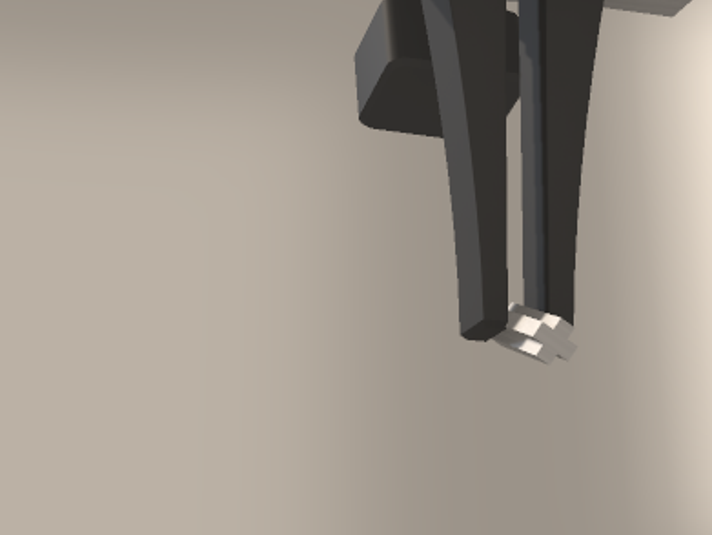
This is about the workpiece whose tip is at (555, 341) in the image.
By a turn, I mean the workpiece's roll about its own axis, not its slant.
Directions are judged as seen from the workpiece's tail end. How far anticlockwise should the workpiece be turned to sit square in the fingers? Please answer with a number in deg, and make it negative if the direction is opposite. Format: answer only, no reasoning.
-28
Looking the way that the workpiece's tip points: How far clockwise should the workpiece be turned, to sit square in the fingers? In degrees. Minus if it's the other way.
28
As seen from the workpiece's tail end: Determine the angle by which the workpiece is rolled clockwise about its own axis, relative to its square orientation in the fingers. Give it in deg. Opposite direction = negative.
-28
